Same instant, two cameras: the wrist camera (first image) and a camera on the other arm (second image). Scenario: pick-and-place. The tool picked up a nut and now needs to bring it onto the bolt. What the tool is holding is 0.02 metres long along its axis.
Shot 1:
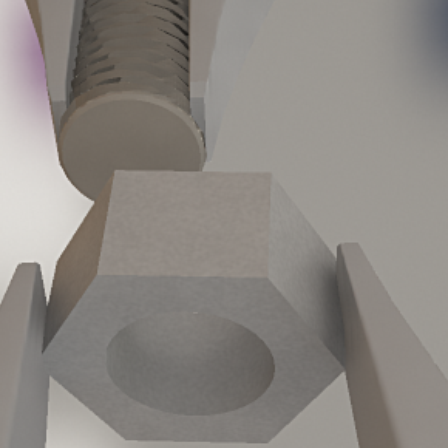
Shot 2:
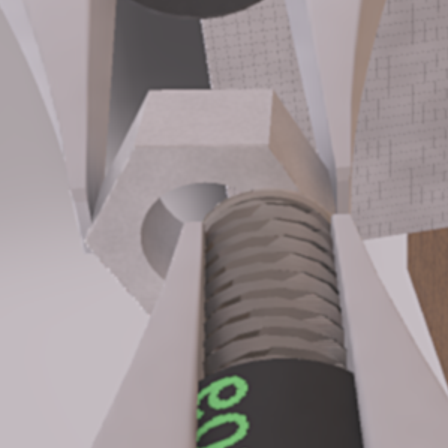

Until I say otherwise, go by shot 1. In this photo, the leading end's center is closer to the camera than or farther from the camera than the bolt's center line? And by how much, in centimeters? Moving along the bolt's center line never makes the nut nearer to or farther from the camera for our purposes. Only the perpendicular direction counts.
farther, 0.9 cm
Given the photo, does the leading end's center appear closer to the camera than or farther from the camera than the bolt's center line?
farther
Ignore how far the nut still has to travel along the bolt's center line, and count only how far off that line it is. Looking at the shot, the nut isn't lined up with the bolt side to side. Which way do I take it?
Left
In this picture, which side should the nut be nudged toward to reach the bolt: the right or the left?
It should be nudged toward the left.
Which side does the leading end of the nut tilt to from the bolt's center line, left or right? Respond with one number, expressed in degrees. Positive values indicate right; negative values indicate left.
3
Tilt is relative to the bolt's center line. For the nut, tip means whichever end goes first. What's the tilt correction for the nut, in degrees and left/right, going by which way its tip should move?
3° left
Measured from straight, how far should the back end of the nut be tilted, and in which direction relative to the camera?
5°, toward the camera
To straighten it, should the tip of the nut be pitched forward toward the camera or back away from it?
The tip should be pitched back away from the camera.
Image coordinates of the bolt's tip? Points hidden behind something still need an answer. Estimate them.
(131, 157)
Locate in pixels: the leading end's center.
(199, 262)
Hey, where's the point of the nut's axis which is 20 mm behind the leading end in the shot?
(190, 364)
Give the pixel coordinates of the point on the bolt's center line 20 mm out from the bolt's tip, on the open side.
(125, 241)
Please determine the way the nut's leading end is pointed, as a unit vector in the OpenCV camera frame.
[0.03, -0.75, 0.66]
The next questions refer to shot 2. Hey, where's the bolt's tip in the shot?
(268, 243)
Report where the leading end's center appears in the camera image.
(210, 241)
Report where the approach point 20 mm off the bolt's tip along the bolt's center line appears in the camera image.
(264, 170)
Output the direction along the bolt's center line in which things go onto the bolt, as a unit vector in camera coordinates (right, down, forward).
[0.08, 0.65, -0.75]
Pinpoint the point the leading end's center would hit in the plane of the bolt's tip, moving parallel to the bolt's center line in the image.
(209, 294)
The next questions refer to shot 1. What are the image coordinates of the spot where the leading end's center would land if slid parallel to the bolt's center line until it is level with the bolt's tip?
(199, 206)
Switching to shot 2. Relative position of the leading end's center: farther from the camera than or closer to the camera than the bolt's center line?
farther
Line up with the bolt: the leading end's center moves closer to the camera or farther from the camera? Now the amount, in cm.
closer, 1.1 cm
